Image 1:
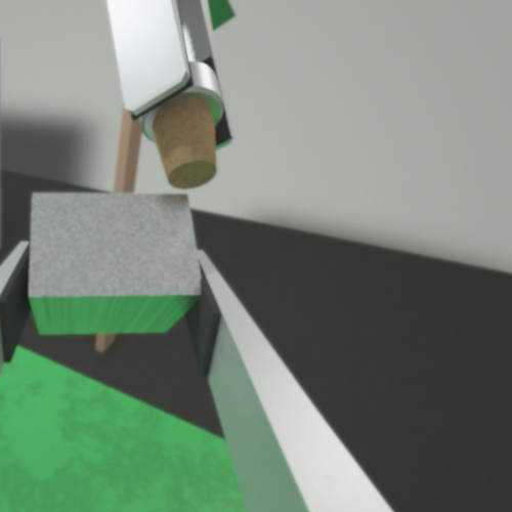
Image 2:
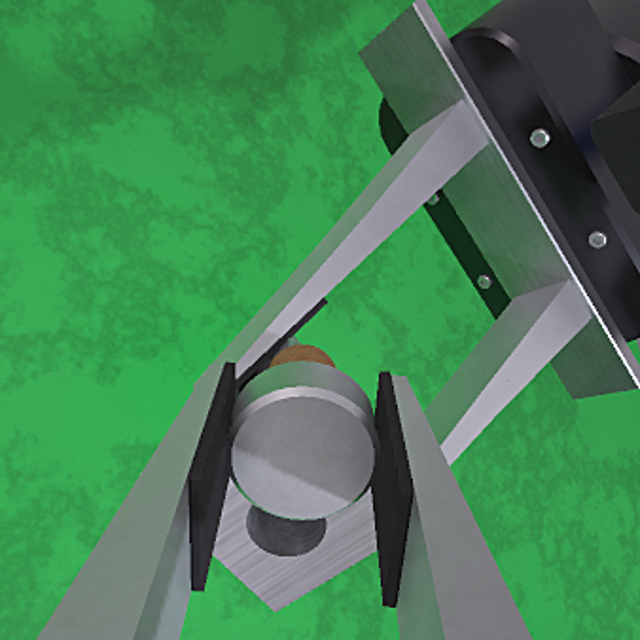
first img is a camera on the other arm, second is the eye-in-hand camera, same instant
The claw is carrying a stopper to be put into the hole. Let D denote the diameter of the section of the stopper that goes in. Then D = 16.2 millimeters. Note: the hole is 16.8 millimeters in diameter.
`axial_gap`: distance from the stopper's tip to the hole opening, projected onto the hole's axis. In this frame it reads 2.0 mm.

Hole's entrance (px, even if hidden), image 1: (92,228)
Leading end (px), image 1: (191,175)
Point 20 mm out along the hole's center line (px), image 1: (90,176)
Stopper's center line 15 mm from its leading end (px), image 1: (183,130)
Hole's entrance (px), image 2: (286,524)
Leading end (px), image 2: (302,376)
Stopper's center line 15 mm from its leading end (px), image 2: (302,414)
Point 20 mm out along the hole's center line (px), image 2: (281,591)
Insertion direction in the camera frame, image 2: [0.08, -0.45, 0.89]
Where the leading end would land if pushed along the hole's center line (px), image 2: (302,371)
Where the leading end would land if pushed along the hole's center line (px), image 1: (193,181)

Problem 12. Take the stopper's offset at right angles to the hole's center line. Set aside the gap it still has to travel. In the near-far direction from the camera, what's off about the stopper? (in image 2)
It's too near the camera.

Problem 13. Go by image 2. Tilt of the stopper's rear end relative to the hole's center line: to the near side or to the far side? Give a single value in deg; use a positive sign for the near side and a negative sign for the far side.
0

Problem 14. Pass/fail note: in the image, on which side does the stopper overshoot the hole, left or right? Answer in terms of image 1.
Right

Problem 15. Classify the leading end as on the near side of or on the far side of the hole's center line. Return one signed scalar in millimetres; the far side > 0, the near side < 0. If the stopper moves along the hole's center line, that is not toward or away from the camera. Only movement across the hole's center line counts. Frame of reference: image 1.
-19.0

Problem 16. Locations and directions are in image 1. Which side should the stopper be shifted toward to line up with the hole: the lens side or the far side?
the far side
